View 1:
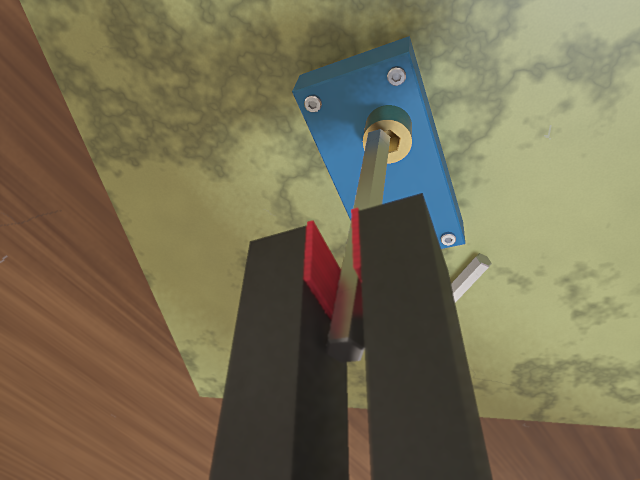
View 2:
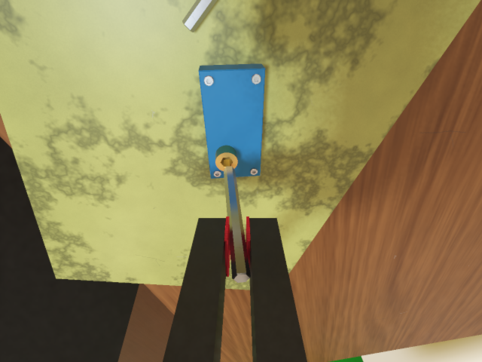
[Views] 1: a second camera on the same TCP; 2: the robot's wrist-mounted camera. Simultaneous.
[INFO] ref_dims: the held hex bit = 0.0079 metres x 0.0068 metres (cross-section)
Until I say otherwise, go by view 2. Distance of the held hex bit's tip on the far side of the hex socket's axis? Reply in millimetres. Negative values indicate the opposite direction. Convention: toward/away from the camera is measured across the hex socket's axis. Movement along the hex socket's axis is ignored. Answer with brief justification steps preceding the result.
View 2: tip at (229, 170), hex socket at (226, 162)
View 1: tip at (378, 139), hex socket at (387, 142)
Let g be the gap along the axis, d the offset away from view 2's camera, and s the offset to the right in view 2
s ≈ 1.4 mm
In view 2 it looks 5.4 mm out along the axis: 0.54 g + 0.84 d - 0.01 s = 5.4
In view 1 it looks -0.6 mm out along the axis: 0.48 g - 0.8 d + 0.35 s = -0.6
Solving: g = 4.1 mm, d = 3.8 mm
Final answer: 3.8

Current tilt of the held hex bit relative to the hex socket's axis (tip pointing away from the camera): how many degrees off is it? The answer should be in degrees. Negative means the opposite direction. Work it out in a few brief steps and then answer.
Tip at (229, 170)
50 mm back along its center line: (235, 224)
If it were straight, that would be at (233, 224)
The difference has a component of 0.0 px towards the camera
At about 1.31 px/mm, that's 0.0 / 1.31 = 0.0 mm
Its rear end leans asin(0.0 / 50) = 0° that way
Final answer: 0
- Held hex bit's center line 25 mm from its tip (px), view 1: (370, 185)
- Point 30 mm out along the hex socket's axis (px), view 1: (381, 196)
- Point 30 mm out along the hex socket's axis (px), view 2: (228, 189)
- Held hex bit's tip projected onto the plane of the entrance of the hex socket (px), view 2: (228, 166)
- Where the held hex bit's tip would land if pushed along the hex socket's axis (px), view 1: (378, 133)

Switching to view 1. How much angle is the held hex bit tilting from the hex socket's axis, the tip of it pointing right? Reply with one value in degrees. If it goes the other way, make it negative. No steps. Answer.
1
